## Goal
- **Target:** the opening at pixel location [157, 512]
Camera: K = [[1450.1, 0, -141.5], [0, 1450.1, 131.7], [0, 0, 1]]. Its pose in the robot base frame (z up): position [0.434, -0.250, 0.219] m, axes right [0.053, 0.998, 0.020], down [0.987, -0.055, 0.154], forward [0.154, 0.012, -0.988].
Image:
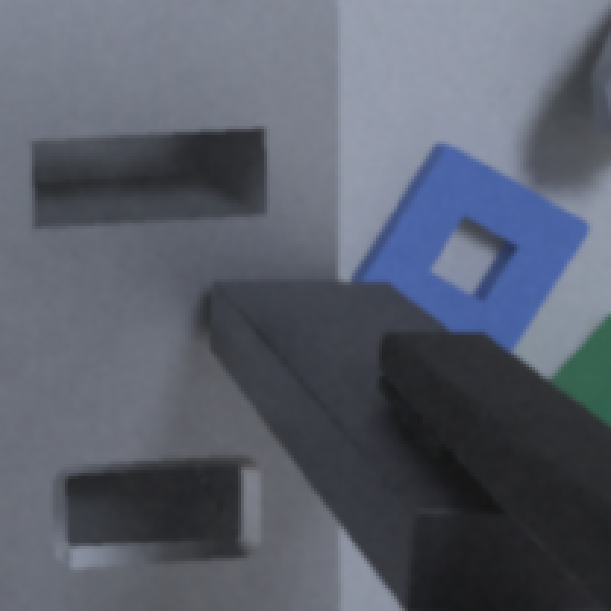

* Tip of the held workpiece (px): (298, 315)
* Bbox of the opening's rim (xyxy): [67, 469, 246, 554]
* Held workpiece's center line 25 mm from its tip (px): (367, 384)
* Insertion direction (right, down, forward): [-0.02, -0.15, 0.99]
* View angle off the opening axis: 26°
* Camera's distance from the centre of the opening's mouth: 20.2 cm
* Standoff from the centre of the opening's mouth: 2.9 mm
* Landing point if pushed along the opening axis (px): (291, 309)
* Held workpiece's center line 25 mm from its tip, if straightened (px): (371, 378)
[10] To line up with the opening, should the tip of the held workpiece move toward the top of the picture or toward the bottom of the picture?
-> Down
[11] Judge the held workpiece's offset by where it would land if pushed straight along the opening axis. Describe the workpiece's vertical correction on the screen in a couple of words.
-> Move it down
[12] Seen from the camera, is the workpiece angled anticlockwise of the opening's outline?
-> No
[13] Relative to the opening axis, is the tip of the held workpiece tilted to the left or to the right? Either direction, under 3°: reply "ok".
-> ok
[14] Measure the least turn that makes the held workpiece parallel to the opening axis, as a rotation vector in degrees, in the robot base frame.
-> [-1, -1, 0]
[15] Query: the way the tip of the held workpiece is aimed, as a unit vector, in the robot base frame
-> [-0.03, 0.02, -1.00]
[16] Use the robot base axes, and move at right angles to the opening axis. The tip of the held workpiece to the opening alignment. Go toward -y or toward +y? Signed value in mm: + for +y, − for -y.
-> -18.0
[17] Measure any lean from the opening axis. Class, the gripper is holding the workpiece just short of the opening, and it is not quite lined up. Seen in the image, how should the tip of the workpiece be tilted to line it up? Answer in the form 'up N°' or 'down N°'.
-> down 2°
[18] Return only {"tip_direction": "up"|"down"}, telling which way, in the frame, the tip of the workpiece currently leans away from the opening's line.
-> {"tip_direction": "up"}
